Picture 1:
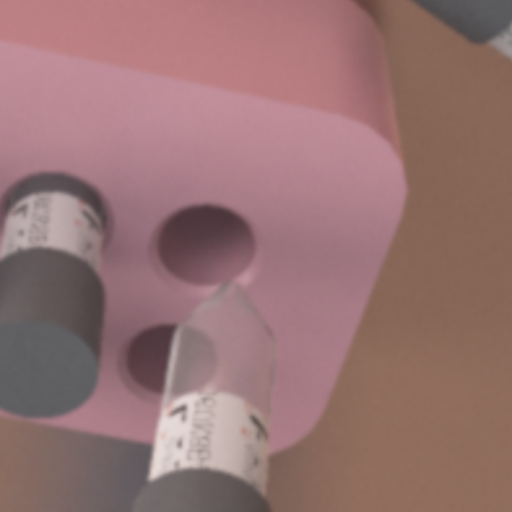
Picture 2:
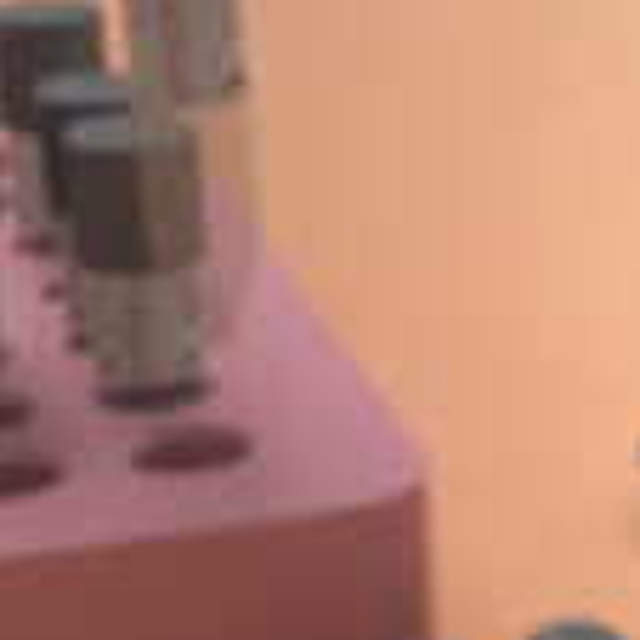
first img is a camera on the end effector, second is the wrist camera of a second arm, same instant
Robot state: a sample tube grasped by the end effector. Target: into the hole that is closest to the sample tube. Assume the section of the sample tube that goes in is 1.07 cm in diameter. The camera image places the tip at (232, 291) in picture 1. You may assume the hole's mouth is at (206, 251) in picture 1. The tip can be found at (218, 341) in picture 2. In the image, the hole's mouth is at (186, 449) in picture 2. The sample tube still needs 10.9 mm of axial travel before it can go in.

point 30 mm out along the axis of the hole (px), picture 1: (203, 429)
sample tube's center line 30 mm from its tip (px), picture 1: (207, 485)
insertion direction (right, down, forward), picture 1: [0.02, -0.66, 0.75]
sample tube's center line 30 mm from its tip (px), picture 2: (183, 17)
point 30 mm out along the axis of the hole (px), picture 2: (162, 138)
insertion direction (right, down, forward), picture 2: [0.01, 0.93, 0.36]
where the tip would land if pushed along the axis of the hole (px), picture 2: (226, 451)
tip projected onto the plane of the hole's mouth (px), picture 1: (231, 232)
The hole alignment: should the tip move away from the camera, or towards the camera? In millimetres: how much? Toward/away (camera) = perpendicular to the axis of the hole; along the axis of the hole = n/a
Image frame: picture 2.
away, 1.5 mm
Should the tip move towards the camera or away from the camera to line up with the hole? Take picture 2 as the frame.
away
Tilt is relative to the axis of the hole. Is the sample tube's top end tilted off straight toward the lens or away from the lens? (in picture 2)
Away from the lens, 4 degrees.
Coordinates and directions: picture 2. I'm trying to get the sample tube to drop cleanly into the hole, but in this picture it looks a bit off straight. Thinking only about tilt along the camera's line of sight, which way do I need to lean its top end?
Toward the camera
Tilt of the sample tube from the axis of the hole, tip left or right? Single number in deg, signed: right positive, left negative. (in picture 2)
2
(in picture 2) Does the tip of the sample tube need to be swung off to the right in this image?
No.
